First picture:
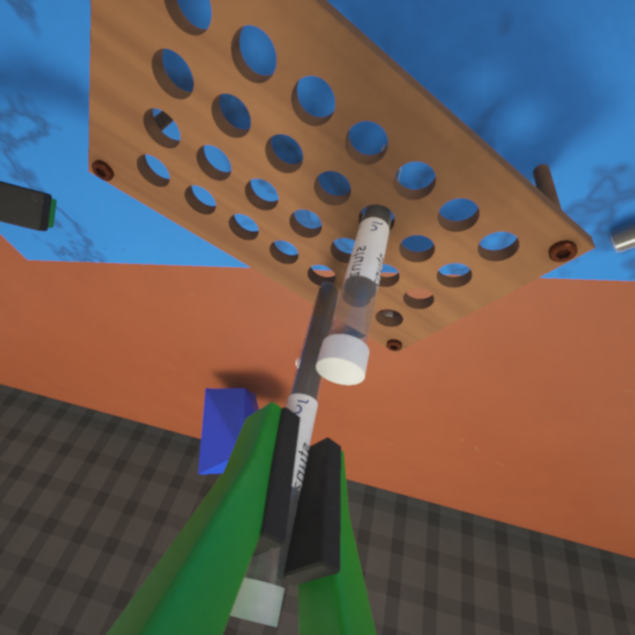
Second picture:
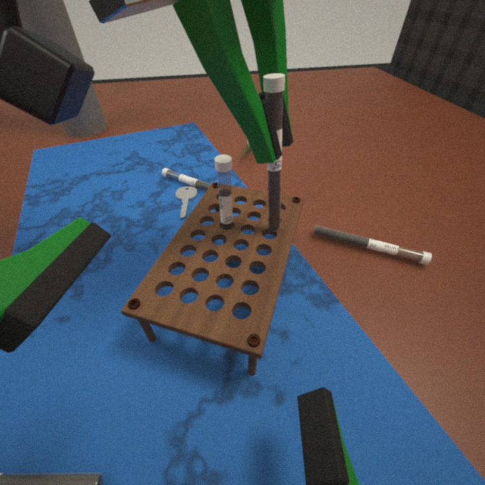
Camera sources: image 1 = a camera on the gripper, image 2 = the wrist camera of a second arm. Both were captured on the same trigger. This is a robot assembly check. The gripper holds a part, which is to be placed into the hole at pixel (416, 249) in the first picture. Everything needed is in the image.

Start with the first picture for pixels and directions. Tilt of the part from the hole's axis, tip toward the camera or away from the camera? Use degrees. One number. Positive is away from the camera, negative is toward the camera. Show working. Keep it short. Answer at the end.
If it were straight, the part would be seen about 48° from end-on
It's seen about 44° from end-on
Its rear end leans 48 - 44 = 4° toward the camera, so its tip points away from the camera
Answer: 4
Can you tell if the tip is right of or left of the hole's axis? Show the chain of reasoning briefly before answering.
Tip at x=329, y=289, hole at x=416, y=249
Gap along the axis ≈ 1.6 mm
Pushed straight in, it lands at x=330, y=286
Its miss has a component of 75.6 px left
Scale that way ≈ 2.93 px/mm
Offset = 75.6 / 2.93 = 25.8 mm
Answer: Left
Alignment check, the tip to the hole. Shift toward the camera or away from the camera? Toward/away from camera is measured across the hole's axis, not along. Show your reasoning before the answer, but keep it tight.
The first picture: tip at x=329, y=289, hole at x=416, y=249
The second picture: tip at x=274, y=228, hole at x=234, y=211
Let g be the gap along the axis, d the offset away from the first picture's camera, and s the offset to the right in the first picture
s ≈ -25.8 mm
In the first picture it looks 16.6 mm out along the axis: 0.64 g + 0.76 d + 0.14 s = 16.6
In the second picture it looks 28.5 mm across the axis (right is positive): 0.99 d - 0.14 s = 28.5
Solving: g = 1.7 mm, d = 25.1 mm
Answer: Toward
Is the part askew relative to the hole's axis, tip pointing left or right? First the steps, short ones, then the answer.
Tip at x=329, y=289
50 mm back along its center line: x=300, y=411
If it were straight, that would be at x=290, y=413
The difference has a component of 10.4 px right
At about 3.51 px/mm, that's 10.4 / 3.51 = 3.0 mm
Its rear end leans asin(3.0 / 50) = 3° that way, so its tip points left
Answer: Left
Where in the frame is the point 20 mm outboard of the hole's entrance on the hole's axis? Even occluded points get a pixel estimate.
x=411, y=296
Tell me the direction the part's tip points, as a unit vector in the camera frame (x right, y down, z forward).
[0.18, -0.73, 0.66]
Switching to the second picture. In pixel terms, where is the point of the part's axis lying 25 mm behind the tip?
x=274, y=198
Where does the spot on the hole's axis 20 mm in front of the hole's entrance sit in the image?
x=233, y=190
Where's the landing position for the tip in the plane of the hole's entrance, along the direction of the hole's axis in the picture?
x=274, y=229
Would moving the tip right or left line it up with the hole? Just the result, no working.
Left
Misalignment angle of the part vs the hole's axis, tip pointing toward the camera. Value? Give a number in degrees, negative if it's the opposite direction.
2
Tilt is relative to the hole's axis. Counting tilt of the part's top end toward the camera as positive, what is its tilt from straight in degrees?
-2°
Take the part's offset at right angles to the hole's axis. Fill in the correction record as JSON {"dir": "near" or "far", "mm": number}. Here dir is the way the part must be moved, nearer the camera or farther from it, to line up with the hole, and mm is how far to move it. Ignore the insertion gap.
{"dir": "far", "mm": 19.2}
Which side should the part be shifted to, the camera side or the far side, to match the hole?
The far side, 19.2 mm.
